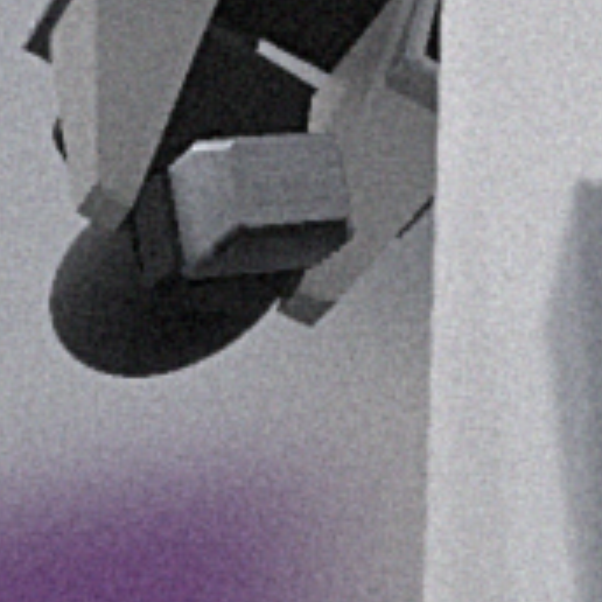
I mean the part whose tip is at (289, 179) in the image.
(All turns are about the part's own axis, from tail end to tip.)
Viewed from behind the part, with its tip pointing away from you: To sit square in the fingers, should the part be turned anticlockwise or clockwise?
Anticlockwise

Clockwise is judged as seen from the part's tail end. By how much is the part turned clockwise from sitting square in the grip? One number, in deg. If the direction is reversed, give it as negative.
32
